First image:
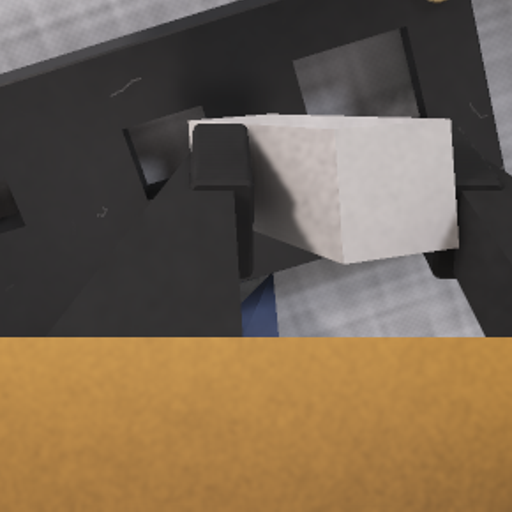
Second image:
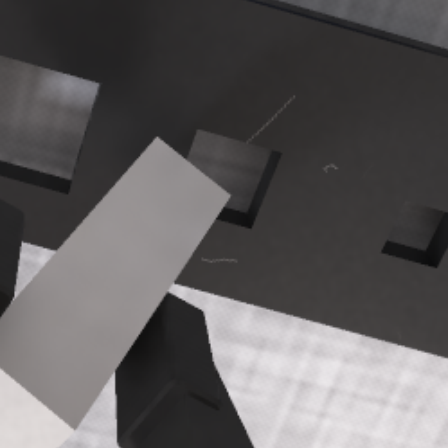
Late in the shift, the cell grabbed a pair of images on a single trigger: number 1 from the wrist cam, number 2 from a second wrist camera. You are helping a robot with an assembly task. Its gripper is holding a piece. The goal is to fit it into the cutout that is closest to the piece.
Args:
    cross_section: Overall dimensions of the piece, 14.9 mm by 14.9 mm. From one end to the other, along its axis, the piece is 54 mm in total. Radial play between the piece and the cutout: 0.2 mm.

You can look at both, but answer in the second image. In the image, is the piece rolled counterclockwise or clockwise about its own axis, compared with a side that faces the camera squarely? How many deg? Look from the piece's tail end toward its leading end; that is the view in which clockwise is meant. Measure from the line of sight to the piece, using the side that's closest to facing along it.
2.2° clockwise

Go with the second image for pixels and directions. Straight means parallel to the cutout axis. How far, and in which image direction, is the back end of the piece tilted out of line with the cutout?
24.9° to the left

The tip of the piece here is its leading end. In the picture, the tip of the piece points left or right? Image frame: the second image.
right

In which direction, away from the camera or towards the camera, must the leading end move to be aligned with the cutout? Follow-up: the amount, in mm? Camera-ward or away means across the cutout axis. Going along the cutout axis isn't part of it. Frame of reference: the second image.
4 mm away

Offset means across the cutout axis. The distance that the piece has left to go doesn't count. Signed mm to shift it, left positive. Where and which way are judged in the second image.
-10 mm

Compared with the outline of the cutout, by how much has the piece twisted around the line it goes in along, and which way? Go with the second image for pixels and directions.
Clockwise, 16.8°.

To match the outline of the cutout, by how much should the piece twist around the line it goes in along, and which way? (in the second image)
Anticlockwise, 16.8°.

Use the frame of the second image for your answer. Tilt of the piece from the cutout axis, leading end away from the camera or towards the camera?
Towards

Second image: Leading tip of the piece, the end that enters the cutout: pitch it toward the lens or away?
Away
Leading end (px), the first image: (232, 160)
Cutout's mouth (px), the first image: (174, 153)
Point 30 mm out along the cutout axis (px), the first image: (179, 233)
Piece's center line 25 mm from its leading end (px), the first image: (291, 171)
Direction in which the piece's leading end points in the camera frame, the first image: [-0.32, 0.02, 0.95]
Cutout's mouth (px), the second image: (225, 180)
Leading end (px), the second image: (169, 194)
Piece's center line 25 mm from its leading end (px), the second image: (104, 279)
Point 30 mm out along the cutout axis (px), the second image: (245, 259)
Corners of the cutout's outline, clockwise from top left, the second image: (197, 129), (282, 152), (251, 229), (170, 206)
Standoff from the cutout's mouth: 12 mm
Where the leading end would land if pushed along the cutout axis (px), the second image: (167, 168)
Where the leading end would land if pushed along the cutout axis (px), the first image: (226, 134)

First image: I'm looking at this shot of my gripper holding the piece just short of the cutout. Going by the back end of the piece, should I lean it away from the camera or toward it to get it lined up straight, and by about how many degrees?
Away from the camera, 18.5°
